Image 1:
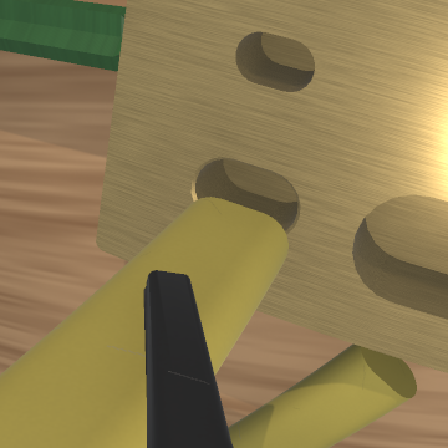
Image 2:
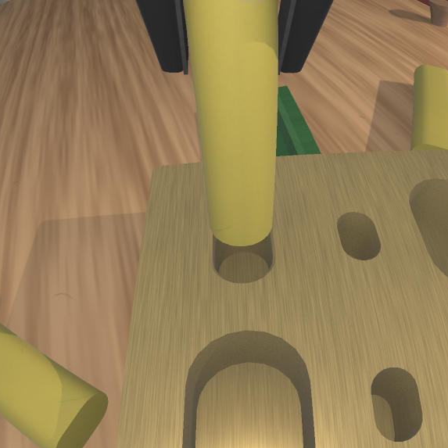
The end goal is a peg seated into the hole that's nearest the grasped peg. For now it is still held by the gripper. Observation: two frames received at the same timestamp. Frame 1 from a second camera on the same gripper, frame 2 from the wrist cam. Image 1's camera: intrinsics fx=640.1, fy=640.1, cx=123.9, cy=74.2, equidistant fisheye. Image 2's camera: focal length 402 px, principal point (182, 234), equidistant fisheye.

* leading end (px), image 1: (234, 236)
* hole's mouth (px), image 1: (244, 199)
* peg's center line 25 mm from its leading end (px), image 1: (196, 283)
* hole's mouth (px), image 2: (241, 242)
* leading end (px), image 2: (240, 208)
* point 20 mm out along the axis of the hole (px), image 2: (238, 200)
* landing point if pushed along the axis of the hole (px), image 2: (243, 252)
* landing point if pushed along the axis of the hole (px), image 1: (258, 203)
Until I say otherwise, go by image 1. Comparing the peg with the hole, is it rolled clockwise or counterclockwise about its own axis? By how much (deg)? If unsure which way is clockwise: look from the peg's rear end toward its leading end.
0°
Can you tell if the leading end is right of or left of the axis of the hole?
right
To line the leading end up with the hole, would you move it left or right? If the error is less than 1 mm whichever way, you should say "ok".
left
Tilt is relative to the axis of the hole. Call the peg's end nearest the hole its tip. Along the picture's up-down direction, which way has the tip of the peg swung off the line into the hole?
Downward
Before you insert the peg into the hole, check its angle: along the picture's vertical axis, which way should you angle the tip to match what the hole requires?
Up
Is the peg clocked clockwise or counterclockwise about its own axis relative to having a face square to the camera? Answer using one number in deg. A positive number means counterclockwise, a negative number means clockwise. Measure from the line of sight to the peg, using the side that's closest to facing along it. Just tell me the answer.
21
